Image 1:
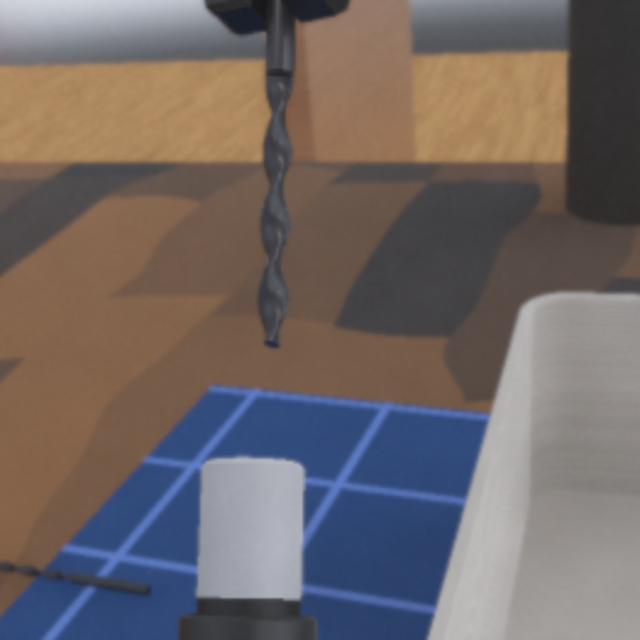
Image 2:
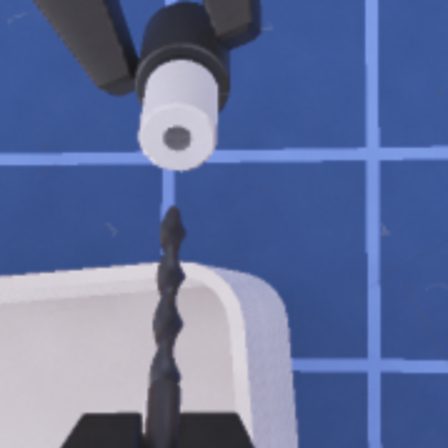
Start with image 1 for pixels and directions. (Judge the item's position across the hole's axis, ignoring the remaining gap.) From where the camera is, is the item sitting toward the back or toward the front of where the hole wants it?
back
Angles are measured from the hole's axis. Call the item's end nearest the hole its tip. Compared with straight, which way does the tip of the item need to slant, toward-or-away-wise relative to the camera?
Away from the camera
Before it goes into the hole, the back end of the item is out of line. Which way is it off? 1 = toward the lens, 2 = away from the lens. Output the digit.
2
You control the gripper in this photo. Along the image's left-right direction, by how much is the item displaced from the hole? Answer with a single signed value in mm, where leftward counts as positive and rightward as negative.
-1.4 mm
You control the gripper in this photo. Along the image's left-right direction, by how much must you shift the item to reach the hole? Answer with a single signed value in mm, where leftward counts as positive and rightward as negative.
+1.4 mm
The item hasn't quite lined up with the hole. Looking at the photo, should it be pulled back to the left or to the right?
It should be pulled back to the left.
